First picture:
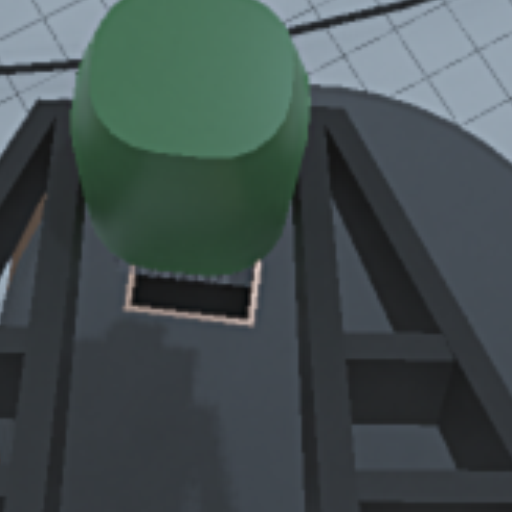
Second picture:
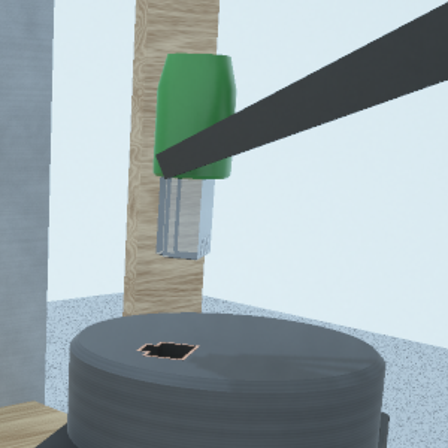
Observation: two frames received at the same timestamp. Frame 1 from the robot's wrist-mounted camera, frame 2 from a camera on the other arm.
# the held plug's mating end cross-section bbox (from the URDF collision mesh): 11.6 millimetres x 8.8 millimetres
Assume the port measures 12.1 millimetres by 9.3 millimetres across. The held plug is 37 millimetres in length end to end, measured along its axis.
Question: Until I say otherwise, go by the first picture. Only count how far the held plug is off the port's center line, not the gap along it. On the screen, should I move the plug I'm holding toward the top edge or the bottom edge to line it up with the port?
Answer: top

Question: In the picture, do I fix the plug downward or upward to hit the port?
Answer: Fix it upward in the picture.

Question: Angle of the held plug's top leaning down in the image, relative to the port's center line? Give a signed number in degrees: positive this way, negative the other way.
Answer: 0

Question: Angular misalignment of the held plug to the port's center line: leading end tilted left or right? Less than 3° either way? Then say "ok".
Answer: ok
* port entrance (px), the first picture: (193, 279)
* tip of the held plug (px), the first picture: (188, 244)
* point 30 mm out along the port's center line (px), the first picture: (193, 180)
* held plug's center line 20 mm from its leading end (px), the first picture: (190, 166)
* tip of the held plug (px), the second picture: (186, 255)
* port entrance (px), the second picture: (171, 350)
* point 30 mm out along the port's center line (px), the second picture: (179, 197)
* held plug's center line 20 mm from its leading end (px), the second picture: (193, 149)
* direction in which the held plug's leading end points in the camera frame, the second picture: [-0.04, 0.97, 0.22]
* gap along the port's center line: 19.1 mm
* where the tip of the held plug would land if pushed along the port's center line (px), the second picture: (181, 352)
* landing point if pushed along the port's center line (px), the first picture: (189, 298)

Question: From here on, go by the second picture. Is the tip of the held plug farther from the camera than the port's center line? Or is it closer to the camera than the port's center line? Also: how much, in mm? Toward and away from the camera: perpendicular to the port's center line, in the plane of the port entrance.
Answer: 0.7 mm closer

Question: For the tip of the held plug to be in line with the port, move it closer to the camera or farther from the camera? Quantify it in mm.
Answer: 0.7 mm farther
